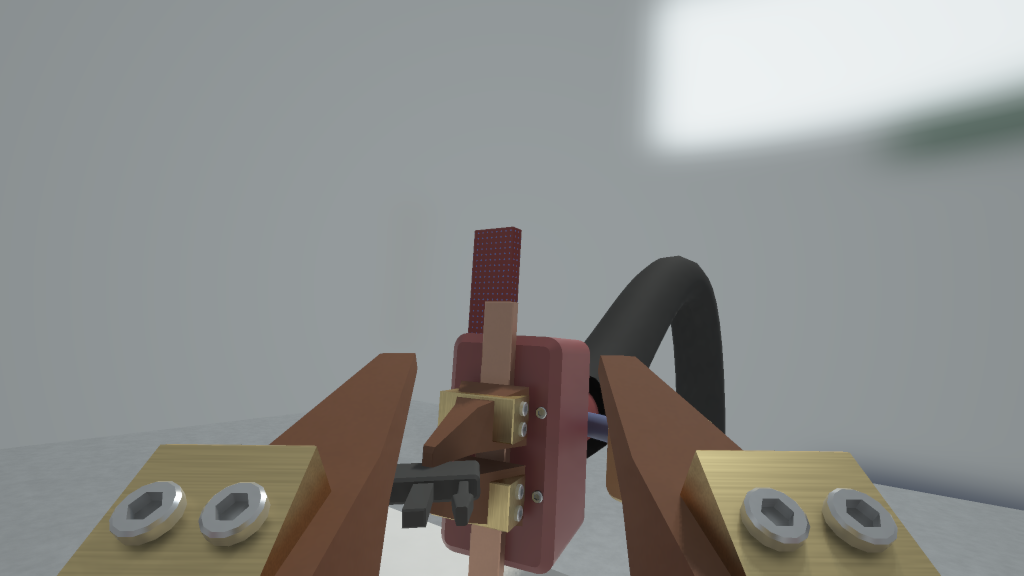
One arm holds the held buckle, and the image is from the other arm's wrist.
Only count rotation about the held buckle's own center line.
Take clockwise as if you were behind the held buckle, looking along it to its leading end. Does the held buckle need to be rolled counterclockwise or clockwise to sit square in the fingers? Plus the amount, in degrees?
5° counterclockwise

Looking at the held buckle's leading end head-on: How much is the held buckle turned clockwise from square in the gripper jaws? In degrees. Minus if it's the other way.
-5

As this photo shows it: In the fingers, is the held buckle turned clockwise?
no

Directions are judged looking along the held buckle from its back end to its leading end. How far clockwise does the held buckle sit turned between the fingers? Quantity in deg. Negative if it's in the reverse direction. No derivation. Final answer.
5

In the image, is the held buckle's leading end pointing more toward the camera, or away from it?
toward
